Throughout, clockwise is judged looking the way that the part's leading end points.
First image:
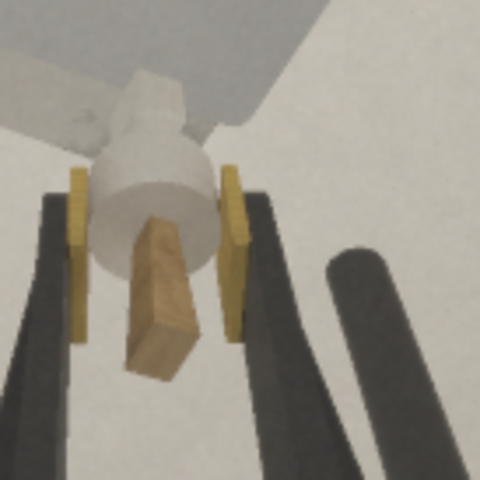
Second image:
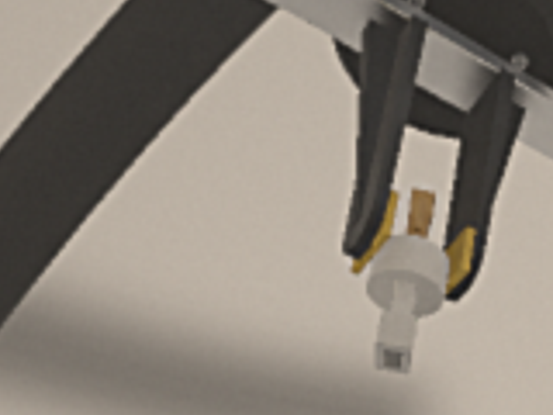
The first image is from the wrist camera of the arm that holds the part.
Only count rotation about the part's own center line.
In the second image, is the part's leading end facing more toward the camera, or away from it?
Toward
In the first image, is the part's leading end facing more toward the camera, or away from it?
Away
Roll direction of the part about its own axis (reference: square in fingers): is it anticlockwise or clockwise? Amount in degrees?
23° clockwise
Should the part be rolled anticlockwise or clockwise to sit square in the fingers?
Anticlockwise
